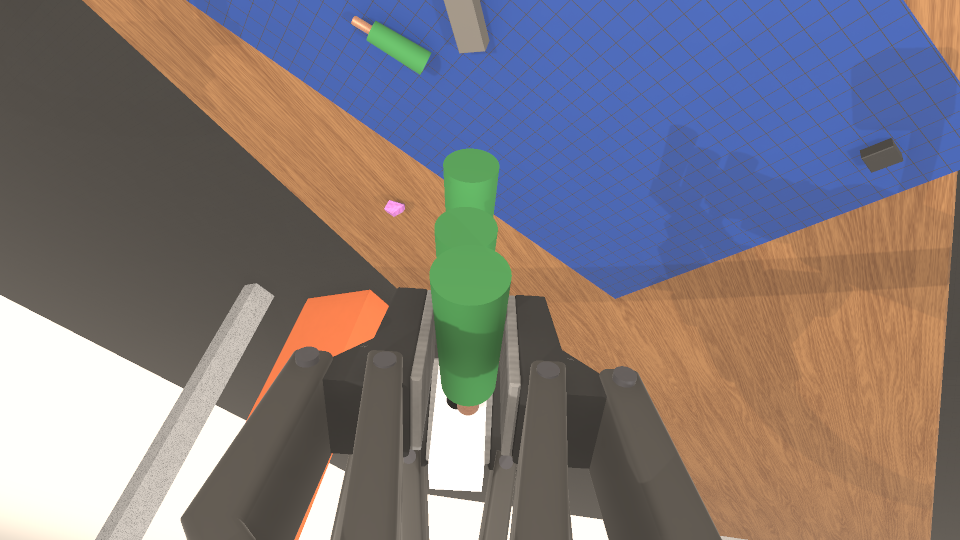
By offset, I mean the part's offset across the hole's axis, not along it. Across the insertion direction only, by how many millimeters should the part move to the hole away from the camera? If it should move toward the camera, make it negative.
+4 mm
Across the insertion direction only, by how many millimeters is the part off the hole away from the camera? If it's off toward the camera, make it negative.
-4 mm
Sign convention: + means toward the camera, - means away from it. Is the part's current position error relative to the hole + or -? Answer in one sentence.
The error is +.
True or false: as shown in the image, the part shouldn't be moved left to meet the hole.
False
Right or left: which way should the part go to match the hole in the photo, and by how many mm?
Left, 3 mm
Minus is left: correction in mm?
-3 mm
